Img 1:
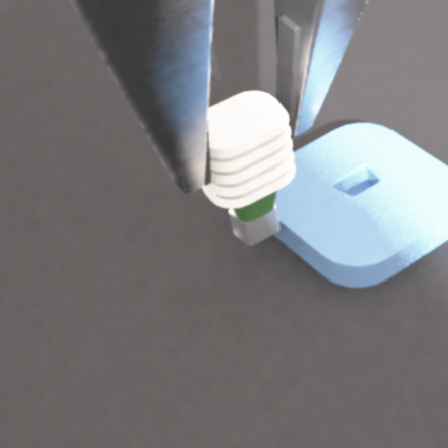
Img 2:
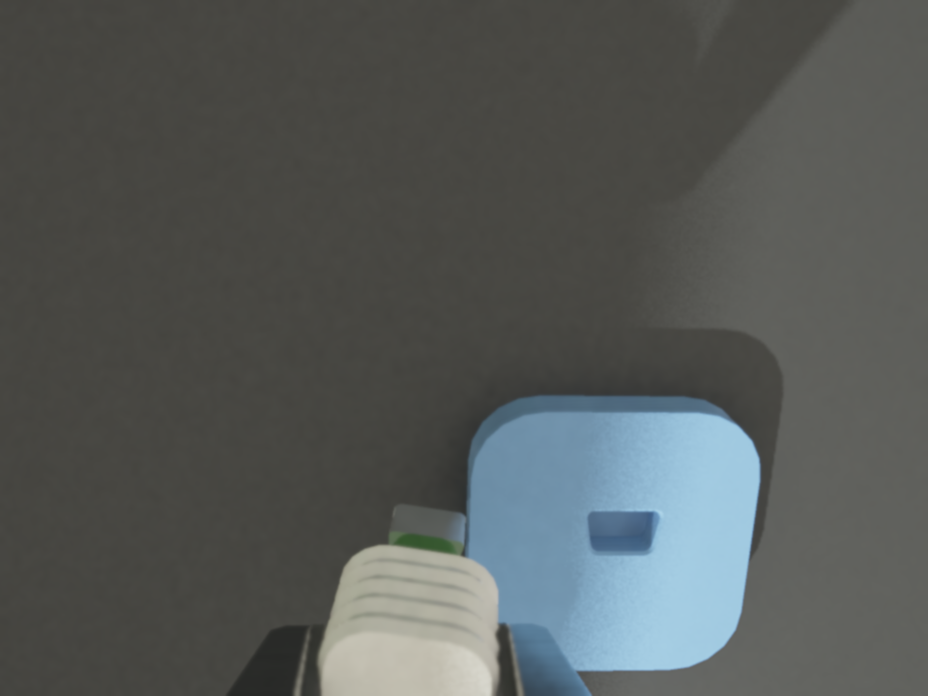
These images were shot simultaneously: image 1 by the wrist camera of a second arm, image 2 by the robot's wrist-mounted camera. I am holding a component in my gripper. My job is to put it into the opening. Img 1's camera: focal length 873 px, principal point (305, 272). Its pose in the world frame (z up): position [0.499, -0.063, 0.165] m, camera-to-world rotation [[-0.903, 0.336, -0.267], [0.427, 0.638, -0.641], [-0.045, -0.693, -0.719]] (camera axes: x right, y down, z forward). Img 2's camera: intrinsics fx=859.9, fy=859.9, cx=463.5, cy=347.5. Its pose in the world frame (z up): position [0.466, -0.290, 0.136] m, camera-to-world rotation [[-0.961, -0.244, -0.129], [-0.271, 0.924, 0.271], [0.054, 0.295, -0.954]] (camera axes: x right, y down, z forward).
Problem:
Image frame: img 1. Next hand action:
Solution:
Swing the component's back end 2° to the right and 5° further from the camera, pivoting on its tip. Turn it 7° anticlockwise, as seen from its back end. Shift the component 27 mm to the right and 19 mm further from the camera. Then guide it straight in.

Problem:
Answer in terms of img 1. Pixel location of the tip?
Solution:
(258, 231)

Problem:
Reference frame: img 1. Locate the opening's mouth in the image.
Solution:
(358, 180)

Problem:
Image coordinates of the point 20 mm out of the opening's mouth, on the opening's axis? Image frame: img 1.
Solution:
(358, 121)

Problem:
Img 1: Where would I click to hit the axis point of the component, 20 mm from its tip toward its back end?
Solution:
(248, 176)

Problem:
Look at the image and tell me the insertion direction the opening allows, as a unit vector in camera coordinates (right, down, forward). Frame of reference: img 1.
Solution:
[0.05, 0.69, 0.72]

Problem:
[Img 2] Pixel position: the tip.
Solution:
(428, 525)

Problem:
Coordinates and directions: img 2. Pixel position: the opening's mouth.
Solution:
(623, 532)

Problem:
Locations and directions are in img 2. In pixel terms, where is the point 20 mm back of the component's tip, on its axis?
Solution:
(418, 598)

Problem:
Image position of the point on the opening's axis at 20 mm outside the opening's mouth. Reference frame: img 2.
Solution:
(654, 600)

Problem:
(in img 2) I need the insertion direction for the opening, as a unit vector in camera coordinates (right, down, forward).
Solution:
[-0.05, -0.30, 0.95]

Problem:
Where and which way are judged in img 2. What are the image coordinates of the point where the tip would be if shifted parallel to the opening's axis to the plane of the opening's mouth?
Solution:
(428, 523)

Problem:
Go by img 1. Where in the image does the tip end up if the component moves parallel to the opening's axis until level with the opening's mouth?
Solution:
(259, 233)

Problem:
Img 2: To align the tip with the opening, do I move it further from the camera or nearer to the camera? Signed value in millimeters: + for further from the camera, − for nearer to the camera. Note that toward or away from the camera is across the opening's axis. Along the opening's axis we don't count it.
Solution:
+10

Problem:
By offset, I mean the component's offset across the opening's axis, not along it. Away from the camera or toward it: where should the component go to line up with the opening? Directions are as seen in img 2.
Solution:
Away from it
